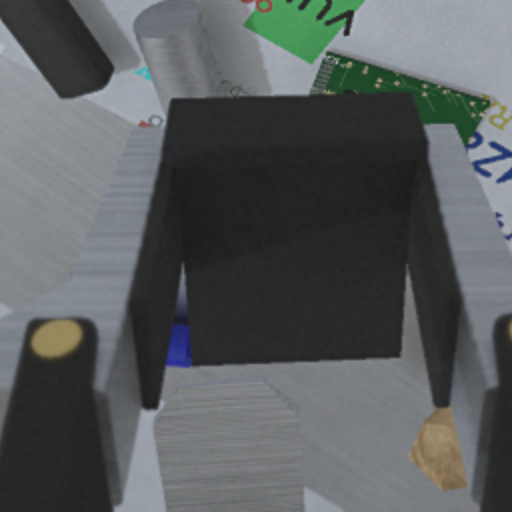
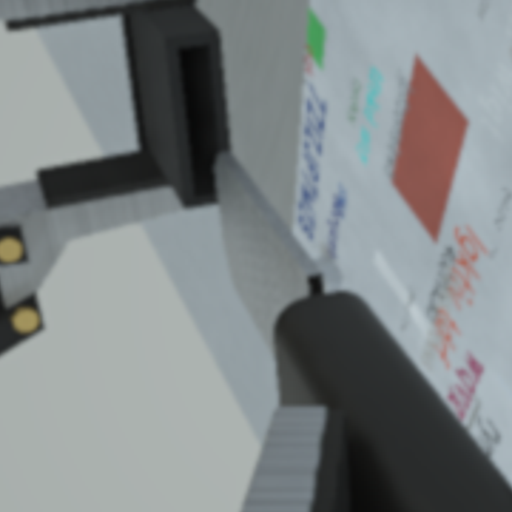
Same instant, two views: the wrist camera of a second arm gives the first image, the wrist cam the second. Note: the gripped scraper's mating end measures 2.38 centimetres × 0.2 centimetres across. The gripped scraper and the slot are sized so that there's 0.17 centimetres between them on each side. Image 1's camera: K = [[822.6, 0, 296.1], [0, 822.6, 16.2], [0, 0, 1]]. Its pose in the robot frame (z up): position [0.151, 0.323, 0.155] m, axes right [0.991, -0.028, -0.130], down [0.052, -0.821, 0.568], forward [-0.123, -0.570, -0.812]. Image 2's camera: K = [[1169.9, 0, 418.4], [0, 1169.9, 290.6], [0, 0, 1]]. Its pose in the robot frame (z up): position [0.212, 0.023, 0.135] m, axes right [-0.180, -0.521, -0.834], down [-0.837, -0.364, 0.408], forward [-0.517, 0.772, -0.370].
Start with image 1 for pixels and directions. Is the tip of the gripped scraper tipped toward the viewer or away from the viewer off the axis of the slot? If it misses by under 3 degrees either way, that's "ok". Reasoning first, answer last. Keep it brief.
Tip at [222, 382]
20 mm back along its center line: [231, 468]
If it were straight, that would be at [227, 466]
The difference has a component of 1.9 px toward the viewer
At about 5.43 px/mm, that's 1.9 / 5.43 = 0.3 mm
Its back end leans asin(0.3 / 20) = 1° that way, so its tip points away from the viewer
Answer: ok

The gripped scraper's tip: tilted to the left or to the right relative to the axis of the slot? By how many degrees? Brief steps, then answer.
Tip at [222, 382]
20 mm back along its center line: [231, 468]
If it were straight, that would be at [227, 466]
The difference has a component of 4.4 px to the right
At about 5.93 px/mm, that's 4.4 / 5.93 = 0.7 mm
Its back end leans asin(0.7 / 20) = 2° that way, so its tip points to the left
Answer: 2 degrees left

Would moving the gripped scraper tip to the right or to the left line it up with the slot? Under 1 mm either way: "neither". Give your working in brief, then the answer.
Tip at [222, 382], slot at [295, 337]
Gap along the axis ≈ 9.2 mm
Pushed straight in, it lands at [219, 339]
Its miss has a component of 76.0 px to the left
Scale that way ≈ 6.49 px/mm
Offset = 76.0 / 6.49 = 11.7 mm
Answer: right

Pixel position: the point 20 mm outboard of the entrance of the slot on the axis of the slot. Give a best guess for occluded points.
[296, 426]

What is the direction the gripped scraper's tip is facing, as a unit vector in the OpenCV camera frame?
[-0.04, -0.91, -0.41]

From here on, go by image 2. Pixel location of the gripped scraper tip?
[221, 204]

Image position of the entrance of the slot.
[201, 123]

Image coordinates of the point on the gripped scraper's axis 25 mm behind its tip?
[256, 258]

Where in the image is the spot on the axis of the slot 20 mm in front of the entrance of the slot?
[229, 161]

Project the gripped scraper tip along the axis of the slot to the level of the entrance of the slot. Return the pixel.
[209, 185]

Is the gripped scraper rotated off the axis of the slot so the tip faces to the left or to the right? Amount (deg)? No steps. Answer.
1 degree right

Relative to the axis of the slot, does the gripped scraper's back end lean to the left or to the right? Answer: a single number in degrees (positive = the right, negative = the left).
-1
